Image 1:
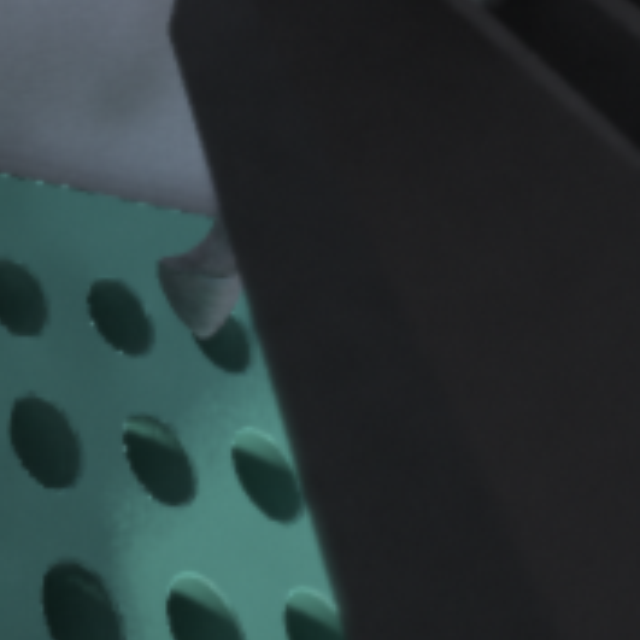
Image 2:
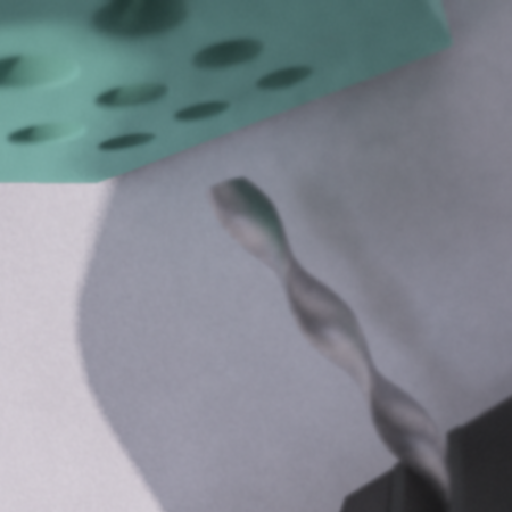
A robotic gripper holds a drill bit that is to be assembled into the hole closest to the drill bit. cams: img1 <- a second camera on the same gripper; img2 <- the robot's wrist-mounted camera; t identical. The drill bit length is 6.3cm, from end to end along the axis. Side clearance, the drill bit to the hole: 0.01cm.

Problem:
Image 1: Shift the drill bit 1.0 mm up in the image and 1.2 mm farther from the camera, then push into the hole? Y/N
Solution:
No. Swing the drill bit's rear end 9° down in the image and 17° farther from the camera, pivoting on its leading end. Then make that move, and push it straight in.
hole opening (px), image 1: (120, 315)
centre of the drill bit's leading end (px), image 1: (183, 299)
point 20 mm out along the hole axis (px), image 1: (329, 192)
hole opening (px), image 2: (203, 112)
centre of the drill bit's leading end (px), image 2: (226, 185)
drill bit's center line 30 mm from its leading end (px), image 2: (431, 464)
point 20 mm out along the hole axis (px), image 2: (276, 326)
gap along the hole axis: 6.8 mm
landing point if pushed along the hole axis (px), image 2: (200, 107)
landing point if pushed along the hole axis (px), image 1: (118, 336)
